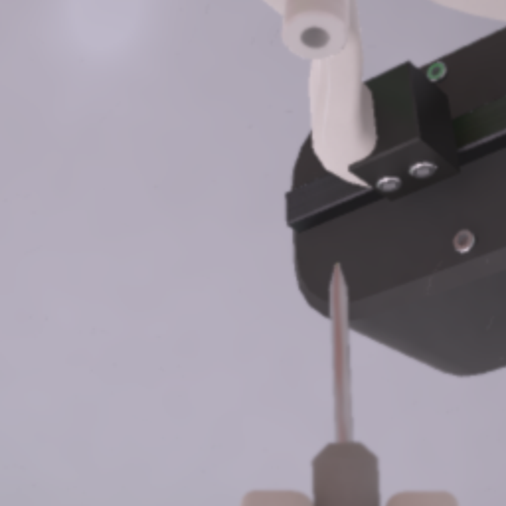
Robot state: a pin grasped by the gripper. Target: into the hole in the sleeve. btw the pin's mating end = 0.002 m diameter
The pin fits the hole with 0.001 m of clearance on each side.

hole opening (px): [315, 37]
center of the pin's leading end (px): [337, 262]
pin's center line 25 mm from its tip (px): [346, 484]
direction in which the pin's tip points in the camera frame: [-0.04, -0.94, 0.34]
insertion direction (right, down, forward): [0.01, -0.77, 0.64]
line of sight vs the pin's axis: 77°
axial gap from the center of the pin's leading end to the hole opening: 33.8 mm
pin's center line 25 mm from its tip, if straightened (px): [334, 471]
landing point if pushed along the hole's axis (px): [340, 55]
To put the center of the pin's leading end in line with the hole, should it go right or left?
left
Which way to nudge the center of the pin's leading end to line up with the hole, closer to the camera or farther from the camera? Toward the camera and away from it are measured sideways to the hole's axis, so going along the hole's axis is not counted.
closer
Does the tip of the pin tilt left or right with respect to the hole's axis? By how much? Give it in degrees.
left, 3°
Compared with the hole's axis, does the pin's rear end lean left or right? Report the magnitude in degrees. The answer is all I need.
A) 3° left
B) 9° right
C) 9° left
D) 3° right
D
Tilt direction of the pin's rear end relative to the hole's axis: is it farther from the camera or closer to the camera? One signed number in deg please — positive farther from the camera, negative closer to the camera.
20
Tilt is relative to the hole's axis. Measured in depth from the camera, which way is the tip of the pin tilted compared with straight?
Toward the camera
